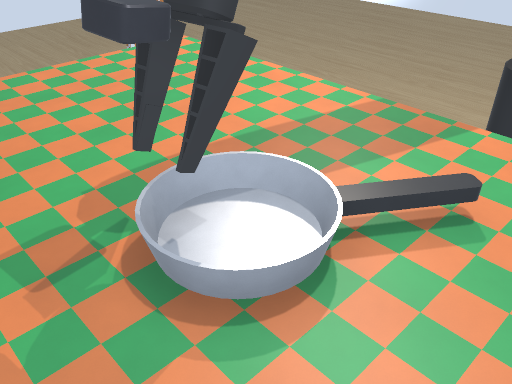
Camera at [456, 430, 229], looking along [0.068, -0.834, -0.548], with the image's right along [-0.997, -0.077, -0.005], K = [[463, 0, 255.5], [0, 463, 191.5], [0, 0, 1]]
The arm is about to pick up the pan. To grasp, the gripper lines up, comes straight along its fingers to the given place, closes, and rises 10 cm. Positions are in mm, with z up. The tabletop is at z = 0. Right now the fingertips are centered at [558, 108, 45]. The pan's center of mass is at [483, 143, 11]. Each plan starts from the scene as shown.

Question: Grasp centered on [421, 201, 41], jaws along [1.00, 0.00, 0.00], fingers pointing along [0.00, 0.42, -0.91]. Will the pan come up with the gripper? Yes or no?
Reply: No

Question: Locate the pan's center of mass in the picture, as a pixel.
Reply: [252, 223]

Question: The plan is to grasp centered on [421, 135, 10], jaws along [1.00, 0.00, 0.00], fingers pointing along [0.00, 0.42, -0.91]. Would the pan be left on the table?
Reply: Yes

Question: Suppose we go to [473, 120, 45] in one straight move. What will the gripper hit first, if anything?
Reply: Nothing
